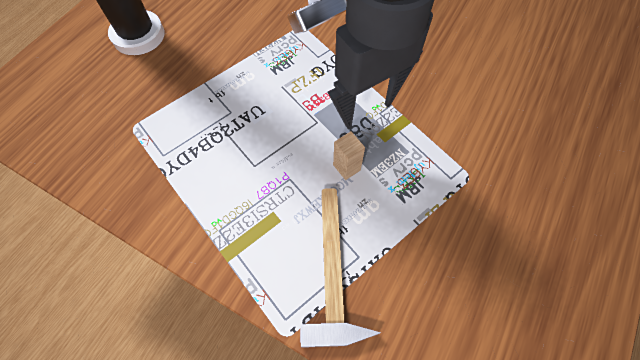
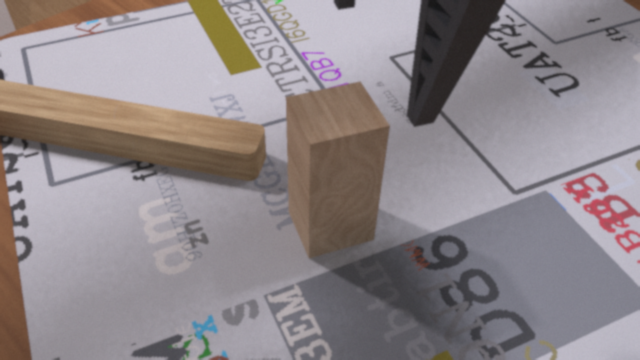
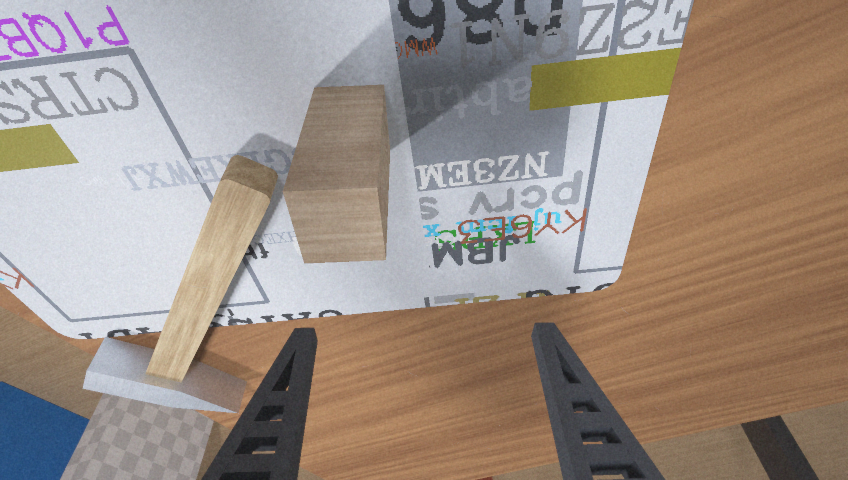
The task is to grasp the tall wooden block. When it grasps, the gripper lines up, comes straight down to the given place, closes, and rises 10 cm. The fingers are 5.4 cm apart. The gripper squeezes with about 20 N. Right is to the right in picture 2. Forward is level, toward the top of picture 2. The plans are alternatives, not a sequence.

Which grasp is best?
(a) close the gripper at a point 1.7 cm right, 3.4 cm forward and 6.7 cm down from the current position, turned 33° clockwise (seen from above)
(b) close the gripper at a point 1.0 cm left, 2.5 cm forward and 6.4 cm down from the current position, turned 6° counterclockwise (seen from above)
(b)
